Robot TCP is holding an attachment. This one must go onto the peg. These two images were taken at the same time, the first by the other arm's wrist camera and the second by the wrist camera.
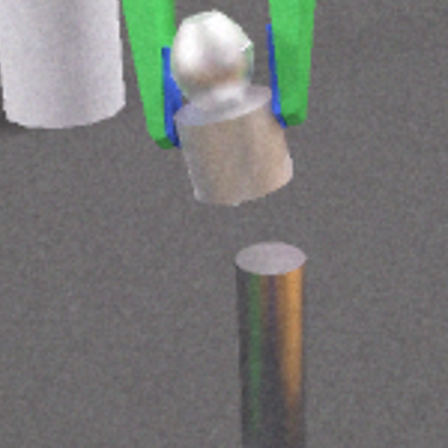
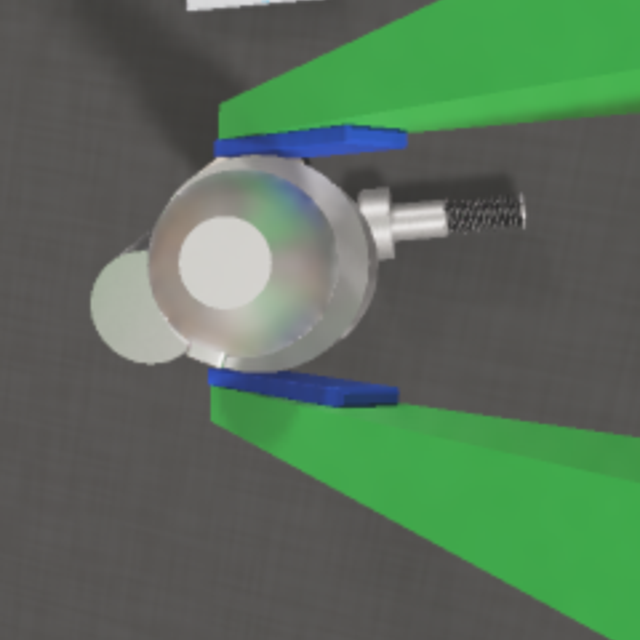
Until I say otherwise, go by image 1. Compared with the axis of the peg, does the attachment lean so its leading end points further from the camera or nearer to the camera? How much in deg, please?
2 degrees nearer
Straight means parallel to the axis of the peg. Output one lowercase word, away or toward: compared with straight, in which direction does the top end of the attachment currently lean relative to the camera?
away
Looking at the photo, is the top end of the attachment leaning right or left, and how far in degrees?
Left, 12°
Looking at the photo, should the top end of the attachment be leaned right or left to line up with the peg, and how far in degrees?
Right, 12°
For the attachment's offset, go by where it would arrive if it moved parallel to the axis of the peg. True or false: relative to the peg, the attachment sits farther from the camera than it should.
True
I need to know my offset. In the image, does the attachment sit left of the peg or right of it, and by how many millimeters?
Left of it, 5.6 mm
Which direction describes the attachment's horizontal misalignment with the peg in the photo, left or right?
Left
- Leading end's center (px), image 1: [244, 184]
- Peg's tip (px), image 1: [270, 258]
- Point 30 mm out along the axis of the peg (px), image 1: [267, 132]
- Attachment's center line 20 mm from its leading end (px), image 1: [223, 105]
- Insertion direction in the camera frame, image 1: [0.06, 0.88, 0.48]
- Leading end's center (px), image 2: [279, 264]
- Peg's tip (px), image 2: [146, 307]
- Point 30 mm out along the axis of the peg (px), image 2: [88, 370]
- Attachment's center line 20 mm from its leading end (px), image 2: [256, 263]
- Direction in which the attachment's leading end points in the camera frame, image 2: [0.31, 0.00, 0.95]
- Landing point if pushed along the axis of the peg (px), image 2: [288, 249]
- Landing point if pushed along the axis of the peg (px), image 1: [245, 221]
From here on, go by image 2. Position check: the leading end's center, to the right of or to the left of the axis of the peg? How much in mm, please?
18.8 mm right
